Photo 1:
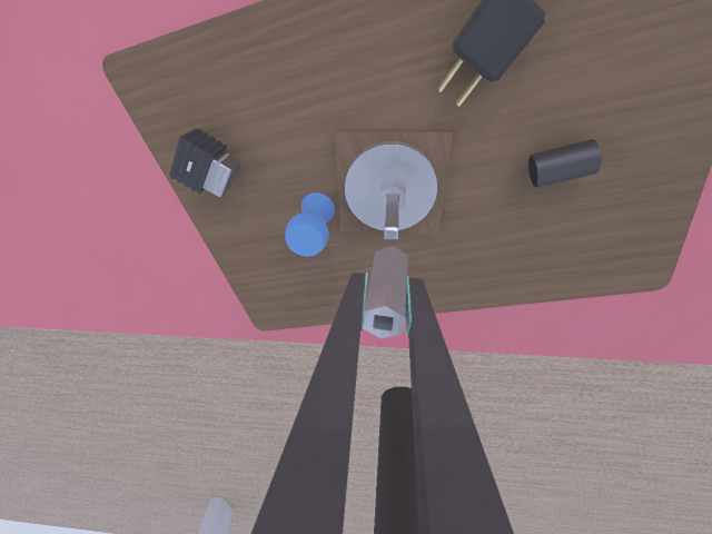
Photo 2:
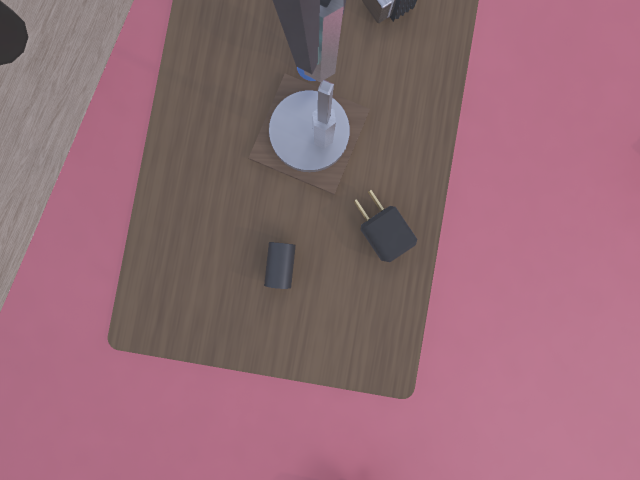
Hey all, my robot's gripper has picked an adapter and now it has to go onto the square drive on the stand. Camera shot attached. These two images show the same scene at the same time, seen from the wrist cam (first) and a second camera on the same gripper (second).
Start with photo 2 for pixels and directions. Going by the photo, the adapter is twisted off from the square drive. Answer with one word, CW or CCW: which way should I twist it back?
CCW

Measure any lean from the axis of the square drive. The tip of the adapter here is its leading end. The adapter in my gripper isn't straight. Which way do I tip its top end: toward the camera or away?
Toward the camera.

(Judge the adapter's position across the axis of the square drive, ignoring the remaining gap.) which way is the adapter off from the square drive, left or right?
left

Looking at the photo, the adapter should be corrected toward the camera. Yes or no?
Yes

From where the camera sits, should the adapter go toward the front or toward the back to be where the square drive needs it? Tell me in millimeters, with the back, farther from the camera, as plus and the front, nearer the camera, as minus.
-1.1 mm
